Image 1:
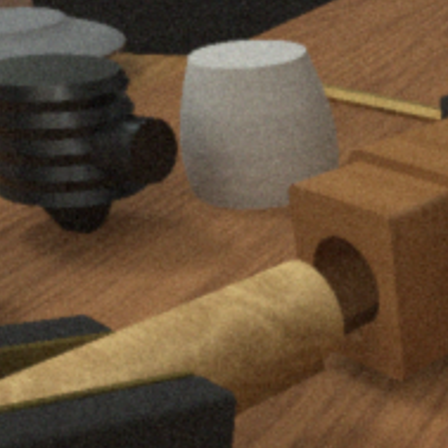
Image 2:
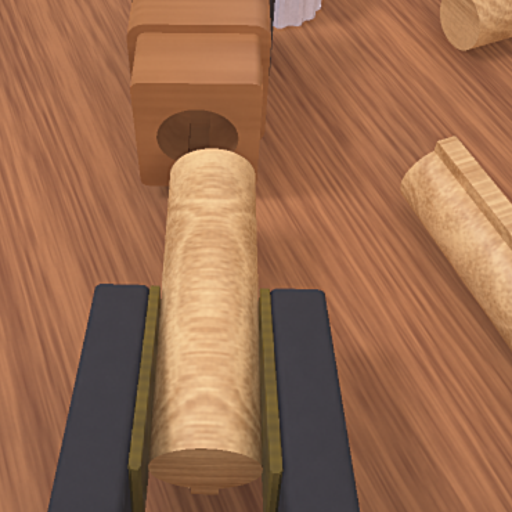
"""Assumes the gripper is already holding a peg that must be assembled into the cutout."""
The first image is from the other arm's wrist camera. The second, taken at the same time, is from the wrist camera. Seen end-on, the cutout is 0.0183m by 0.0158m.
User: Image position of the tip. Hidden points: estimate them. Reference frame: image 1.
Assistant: x=309, y=308

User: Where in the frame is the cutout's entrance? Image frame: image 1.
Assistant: x=345, y=282

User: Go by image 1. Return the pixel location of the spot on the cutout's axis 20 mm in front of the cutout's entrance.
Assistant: x=241, y=329

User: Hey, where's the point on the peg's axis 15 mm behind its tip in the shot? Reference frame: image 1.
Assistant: x=225, y=346

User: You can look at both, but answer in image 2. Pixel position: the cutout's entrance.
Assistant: x=197, y=138

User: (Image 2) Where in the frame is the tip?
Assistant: x=212, y=177

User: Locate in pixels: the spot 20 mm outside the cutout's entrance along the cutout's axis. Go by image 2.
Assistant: x=193, y=222

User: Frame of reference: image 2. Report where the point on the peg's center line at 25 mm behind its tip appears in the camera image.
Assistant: x=209, y=296

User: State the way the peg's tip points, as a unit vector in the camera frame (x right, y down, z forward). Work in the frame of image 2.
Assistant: [0.02, -0.74, 0.67]

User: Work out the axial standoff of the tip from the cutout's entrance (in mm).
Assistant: 9.9

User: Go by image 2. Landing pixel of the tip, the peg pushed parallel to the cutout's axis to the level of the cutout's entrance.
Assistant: x=213, y=138

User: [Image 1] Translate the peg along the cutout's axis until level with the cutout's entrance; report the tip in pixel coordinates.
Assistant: x=358, y=285

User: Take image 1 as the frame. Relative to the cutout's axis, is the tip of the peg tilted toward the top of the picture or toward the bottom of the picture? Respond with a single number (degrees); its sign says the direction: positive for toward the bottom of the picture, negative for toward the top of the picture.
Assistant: 0.0

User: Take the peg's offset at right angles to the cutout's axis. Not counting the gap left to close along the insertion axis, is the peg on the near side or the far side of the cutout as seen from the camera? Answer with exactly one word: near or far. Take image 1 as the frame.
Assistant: near

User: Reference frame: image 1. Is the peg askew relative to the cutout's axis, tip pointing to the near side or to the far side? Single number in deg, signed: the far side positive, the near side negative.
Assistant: 0.0
